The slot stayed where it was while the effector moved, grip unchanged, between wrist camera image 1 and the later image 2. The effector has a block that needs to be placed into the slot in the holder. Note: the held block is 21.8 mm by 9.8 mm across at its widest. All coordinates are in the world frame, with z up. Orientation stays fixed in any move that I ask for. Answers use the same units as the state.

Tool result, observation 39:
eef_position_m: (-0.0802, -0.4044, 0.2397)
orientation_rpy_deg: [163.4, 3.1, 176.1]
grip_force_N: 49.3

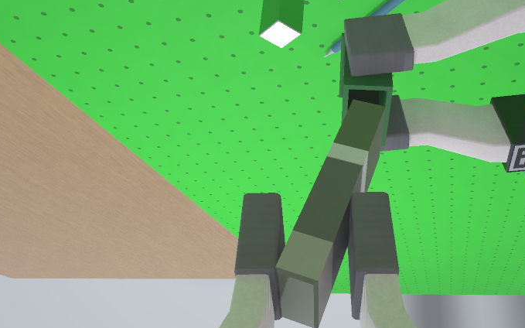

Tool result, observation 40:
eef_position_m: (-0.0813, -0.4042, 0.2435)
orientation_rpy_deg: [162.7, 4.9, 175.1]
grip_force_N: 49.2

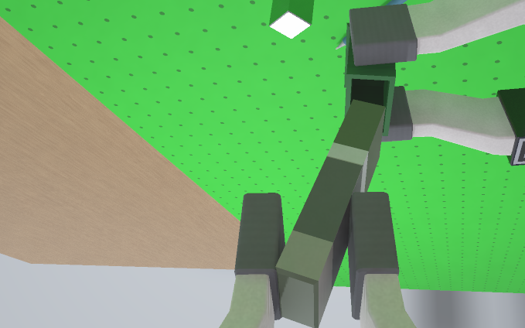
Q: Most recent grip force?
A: 49.2 N
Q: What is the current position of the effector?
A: (-0.0813, -0.4042, 0.2435)
